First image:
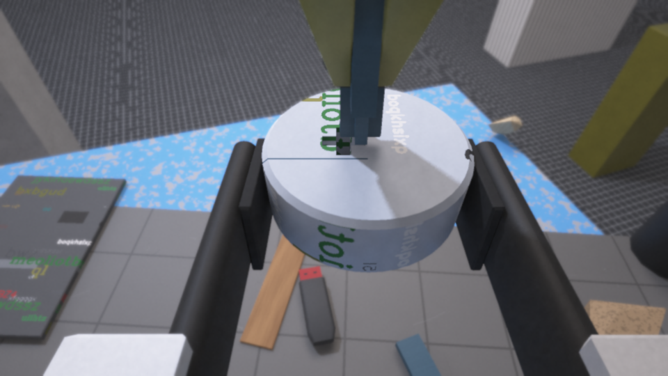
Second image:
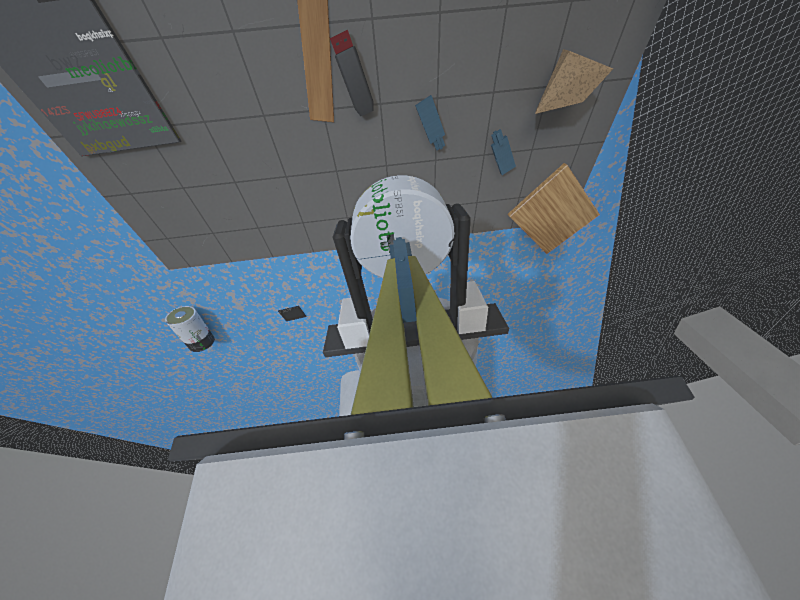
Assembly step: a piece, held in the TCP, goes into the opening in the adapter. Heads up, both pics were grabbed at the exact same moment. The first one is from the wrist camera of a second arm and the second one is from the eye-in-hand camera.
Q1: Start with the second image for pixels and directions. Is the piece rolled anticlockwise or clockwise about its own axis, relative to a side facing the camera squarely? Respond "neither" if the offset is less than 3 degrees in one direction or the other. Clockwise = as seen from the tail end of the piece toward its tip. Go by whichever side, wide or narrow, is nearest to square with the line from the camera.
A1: neither
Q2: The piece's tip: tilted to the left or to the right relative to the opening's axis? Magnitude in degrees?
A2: 0 degrees
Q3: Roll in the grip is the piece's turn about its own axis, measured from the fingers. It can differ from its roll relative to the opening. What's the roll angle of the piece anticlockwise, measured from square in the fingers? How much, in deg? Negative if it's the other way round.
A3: 0
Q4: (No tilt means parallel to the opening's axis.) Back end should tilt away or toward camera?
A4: away
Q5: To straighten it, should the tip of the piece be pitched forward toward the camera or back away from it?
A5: The tip should be pitched forward toward the camera.
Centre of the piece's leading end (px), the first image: [360, 133]
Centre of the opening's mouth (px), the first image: [343, 140]
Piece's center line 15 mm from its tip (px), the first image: [363, 67]
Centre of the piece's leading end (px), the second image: [399, 245]
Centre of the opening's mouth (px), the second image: [391, 243]
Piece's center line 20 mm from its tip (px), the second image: [403, 270]
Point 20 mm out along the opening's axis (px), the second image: [394, 272]
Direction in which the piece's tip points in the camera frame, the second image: [-0.06, -0.64, 0.77]
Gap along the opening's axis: 2.2 mm
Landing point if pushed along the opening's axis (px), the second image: [399, 243]
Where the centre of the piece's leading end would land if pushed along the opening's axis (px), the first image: [359, 141]
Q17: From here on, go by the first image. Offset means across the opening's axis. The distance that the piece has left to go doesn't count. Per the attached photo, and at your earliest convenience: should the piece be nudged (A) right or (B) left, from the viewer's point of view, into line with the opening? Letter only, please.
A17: B
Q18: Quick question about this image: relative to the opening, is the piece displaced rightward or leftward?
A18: It's displaced rightward.
